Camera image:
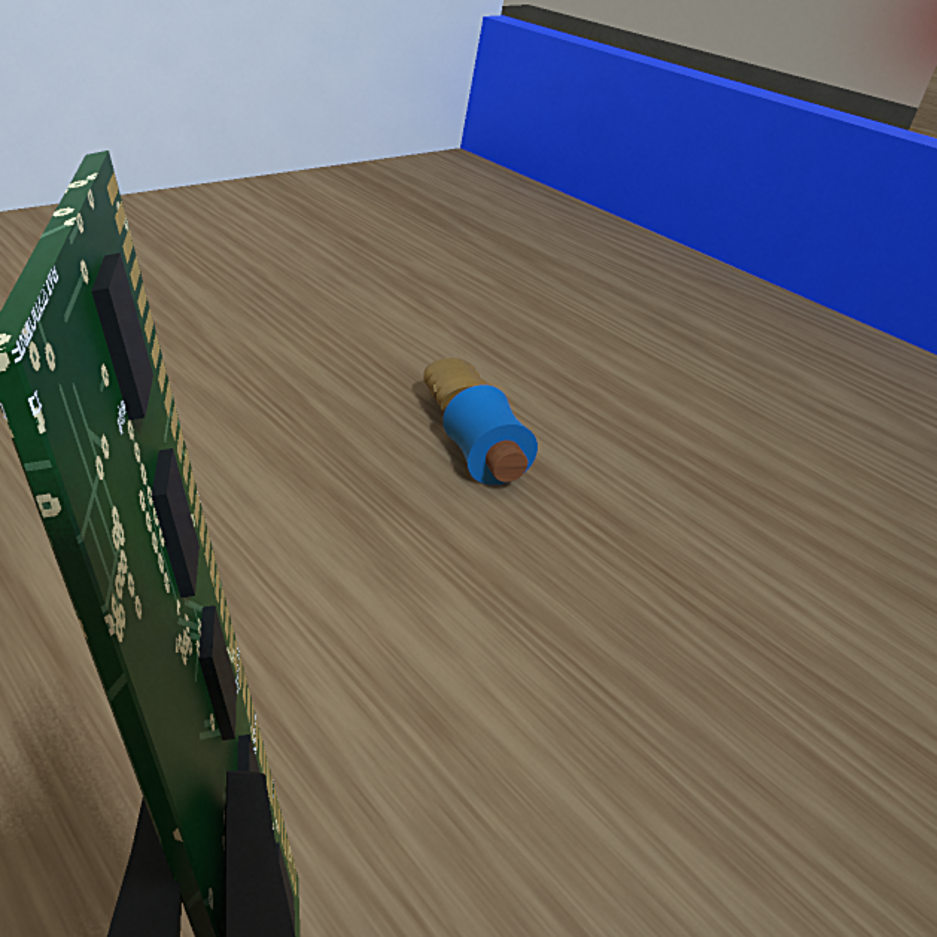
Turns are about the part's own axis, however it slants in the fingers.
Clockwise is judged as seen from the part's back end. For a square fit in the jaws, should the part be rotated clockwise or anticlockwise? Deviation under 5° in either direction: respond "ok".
clockwise
